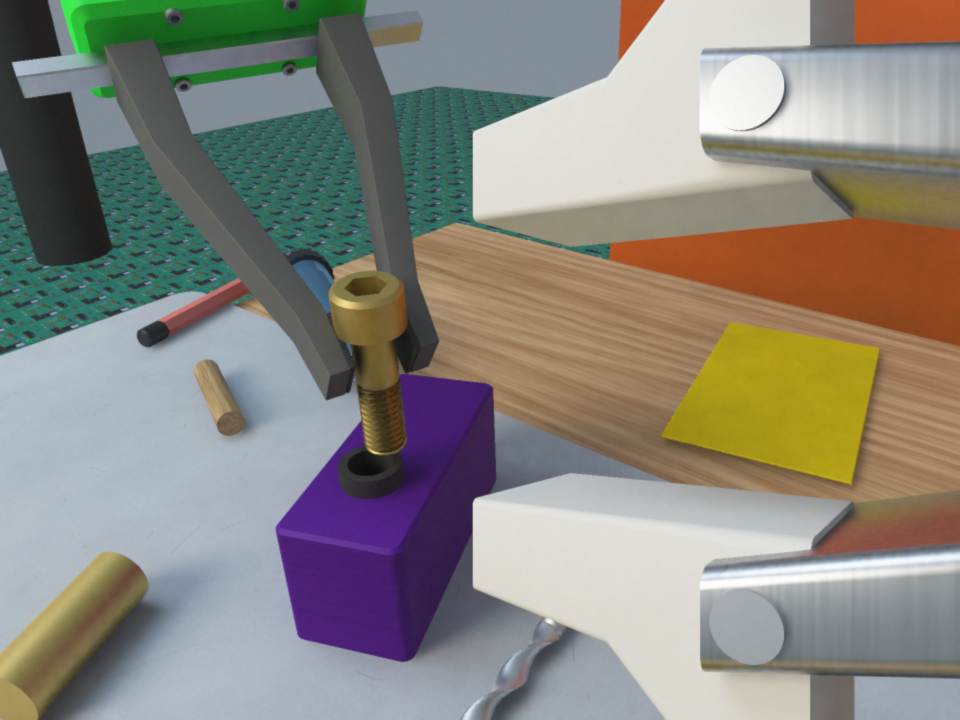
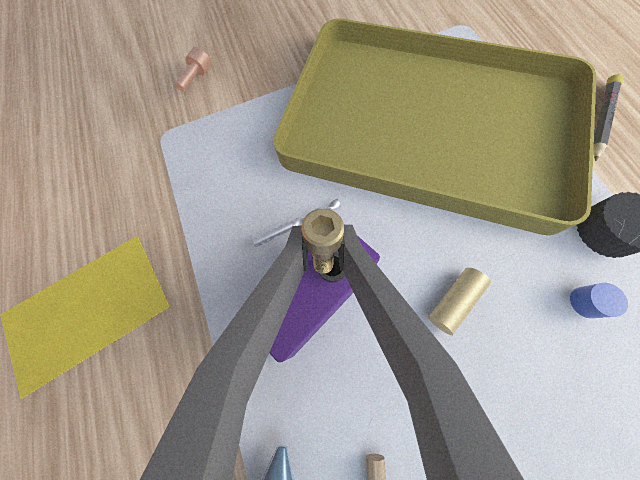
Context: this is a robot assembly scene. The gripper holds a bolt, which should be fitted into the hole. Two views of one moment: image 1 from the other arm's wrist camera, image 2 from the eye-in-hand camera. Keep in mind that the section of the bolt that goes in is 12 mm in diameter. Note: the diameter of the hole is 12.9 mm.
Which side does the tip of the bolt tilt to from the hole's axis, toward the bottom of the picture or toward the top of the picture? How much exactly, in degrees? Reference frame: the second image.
down, 6°
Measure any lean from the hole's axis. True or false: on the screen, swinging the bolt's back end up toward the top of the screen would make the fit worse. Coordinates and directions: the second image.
True
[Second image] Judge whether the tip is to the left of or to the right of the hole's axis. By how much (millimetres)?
left, 5.4 mm
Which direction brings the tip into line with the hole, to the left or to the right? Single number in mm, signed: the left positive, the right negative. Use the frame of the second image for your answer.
-5.4
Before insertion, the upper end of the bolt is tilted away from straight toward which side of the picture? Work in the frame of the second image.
Right
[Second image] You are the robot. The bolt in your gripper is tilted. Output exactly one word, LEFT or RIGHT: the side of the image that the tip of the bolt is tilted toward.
LEFT
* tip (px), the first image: (386, 442)
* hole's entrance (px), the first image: (370, 462)
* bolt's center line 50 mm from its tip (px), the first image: (366, 286)
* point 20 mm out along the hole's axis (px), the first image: (362, 401)
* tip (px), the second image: (323, 264)
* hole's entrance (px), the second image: (332, 265)
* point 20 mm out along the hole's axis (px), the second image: (331, 257)
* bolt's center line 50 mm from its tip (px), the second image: (322, 225)
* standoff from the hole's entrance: 4.6 mm
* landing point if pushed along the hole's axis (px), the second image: (323, 266)
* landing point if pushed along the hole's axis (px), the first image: (387, 456)
